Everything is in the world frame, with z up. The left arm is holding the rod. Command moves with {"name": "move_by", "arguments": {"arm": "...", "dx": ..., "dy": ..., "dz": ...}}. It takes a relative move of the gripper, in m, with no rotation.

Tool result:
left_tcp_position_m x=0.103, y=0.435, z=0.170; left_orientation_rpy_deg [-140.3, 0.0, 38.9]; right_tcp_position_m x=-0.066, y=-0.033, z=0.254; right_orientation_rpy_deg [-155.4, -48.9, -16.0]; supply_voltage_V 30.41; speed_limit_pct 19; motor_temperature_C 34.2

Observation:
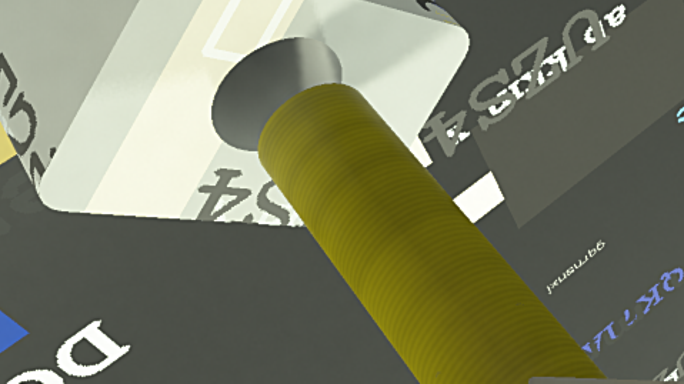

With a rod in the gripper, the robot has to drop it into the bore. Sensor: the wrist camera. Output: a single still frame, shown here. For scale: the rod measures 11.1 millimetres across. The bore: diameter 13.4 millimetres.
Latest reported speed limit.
19%
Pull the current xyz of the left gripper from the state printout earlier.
x=0.103, y=0.435, z=0.170
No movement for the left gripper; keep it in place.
{"name": "move_by", "arguments": {"arm": "left", "dx": 0.000, "dy": 0.000, "dz": 0.000}}
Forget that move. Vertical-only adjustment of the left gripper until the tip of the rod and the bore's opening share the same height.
{"name": "move_by", "arguments": {"arm": "left", "dx": 0.000, "dy": 0.000, "dz": -0.007}}
